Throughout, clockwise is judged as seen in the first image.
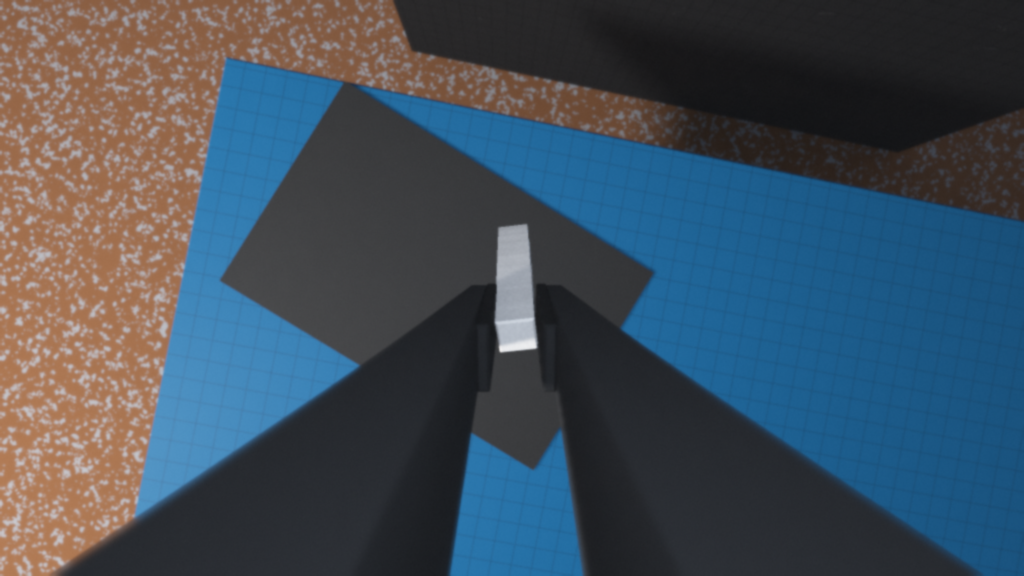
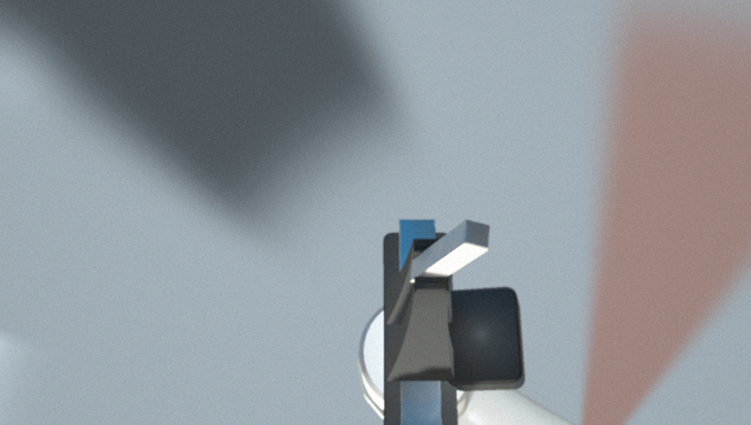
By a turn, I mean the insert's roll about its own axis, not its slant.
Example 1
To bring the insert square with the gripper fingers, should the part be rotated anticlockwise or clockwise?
Clockwise
